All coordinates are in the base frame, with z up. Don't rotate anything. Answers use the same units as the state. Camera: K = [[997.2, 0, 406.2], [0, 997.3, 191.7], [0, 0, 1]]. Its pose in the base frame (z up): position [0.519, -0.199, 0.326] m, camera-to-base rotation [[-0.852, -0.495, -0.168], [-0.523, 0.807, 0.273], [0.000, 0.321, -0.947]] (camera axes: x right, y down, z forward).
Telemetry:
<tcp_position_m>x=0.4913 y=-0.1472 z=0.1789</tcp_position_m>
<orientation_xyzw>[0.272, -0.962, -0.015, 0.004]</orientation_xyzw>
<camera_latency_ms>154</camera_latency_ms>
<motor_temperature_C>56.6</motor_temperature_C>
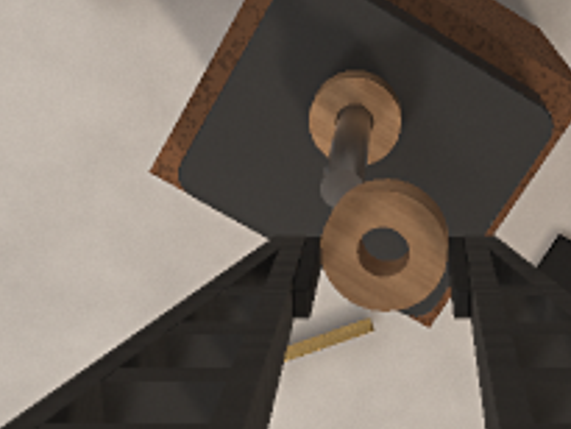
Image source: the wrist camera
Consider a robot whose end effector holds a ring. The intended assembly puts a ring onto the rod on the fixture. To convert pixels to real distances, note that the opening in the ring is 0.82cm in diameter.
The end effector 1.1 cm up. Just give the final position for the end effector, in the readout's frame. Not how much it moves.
x=0.4913 y=-0.1472 z=0.1899
